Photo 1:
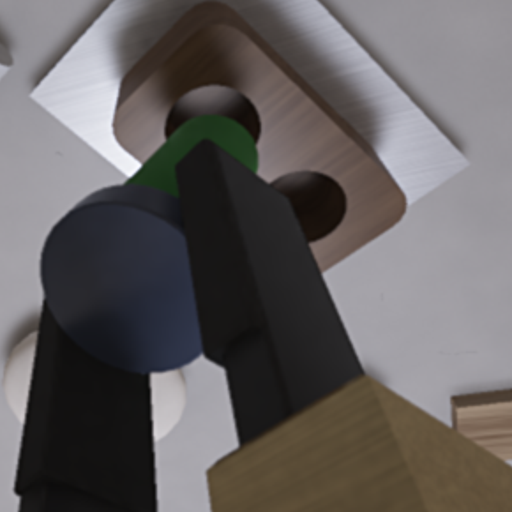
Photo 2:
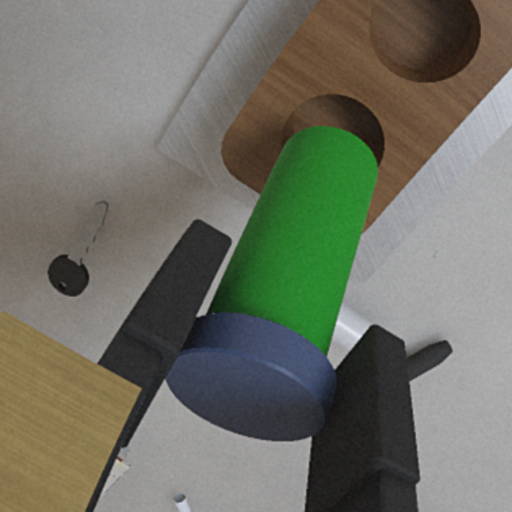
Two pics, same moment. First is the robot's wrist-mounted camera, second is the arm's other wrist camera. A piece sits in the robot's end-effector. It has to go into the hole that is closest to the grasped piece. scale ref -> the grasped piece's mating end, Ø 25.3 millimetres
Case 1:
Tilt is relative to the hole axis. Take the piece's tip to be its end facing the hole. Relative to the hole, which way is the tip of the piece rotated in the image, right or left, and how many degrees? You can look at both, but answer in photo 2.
Right, 2.5 degrees
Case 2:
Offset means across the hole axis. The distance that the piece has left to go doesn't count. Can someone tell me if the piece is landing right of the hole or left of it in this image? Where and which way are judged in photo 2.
It's landing right of it.
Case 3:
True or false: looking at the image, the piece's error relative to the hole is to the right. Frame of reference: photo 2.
True
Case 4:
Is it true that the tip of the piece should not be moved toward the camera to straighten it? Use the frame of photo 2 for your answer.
Yes
